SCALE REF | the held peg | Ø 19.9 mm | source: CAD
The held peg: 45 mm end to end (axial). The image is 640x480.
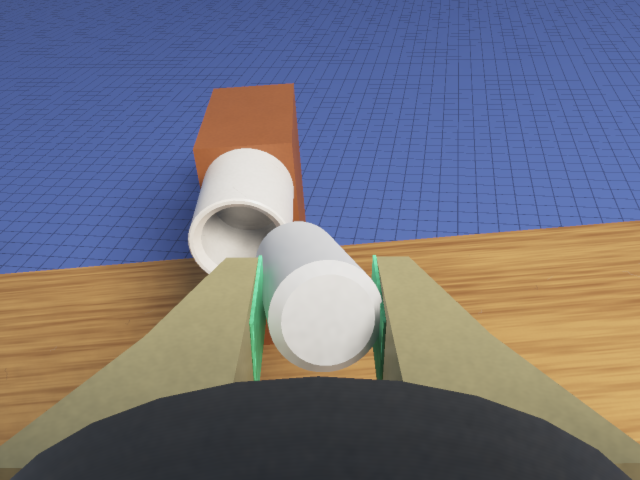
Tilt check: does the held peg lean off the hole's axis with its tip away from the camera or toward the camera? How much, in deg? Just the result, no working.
23.3° away
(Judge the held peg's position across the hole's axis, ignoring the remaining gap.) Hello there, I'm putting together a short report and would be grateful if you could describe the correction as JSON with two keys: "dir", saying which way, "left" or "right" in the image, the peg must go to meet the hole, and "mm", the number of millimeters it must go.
{"dir": "left", "mm": 14.0}
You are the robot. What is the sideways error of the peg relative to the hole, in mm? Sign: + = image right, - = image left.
+14.0 mm
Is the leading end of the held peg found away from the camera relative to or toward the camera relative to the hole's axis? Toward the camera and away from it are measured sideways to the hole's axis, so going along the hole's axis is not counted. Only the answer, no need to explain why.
toward
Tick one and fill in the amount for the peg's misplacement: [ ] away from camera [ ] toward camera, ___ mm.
Toward camera, 3.4 mm
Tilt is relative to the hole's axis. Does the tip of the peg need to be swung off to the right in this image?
Yes.
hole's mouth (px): (240, 244)
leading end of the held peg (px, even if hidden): (296, 261)
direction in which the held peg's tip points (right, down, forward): [-0.15, -0.18, 0.97]
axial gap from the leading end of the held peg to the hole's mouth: 10.3 mm
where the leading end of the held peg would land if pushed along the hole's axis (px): (296, 237)
